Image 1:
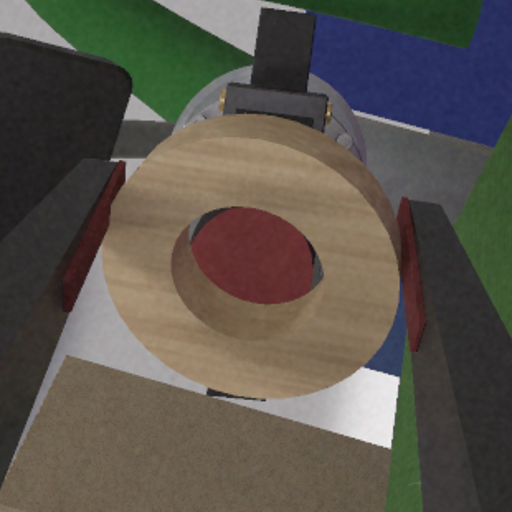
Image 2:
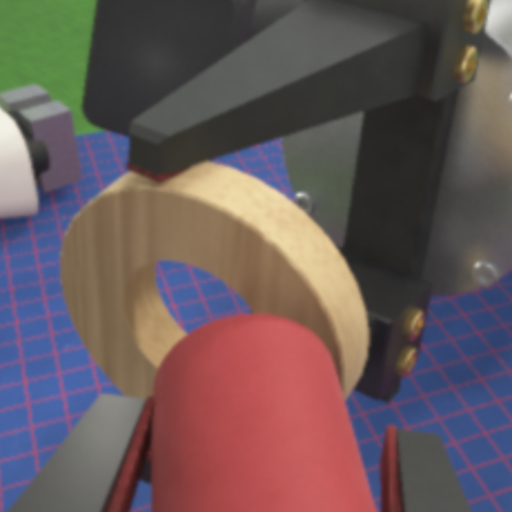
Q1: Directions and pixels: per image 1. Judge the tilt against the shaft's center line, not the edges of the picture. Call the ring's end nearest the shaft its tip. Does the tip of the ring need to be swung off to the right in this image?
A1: No.
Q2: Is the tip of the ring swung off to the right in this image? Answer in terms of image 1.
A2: Yes.
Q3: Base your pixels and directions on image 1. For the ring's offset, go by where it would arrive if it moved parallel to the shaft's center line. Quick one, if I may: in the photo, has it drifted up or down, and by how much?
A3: Up, 4.9 mm
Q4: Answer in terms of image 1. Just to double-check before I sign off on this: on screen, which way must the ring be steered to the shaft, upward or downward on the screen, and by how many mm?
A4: Downward, 4.9 mm
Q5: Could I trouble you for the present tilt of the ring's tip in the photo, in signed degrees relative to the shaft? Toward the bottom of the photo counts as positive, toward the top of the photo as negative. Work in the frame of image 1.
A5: -32°
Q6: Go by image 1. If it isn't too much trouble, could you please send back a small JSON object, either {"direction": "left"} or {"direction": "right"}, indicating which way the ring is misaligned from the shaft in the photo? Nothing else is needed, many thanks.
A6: {"direction": "right"}
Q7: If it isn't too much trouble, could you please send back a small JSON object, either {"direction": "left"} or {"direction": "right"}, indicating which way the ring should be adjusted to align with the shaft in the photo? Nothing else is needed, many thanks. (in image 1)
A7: {"direction": "left"}
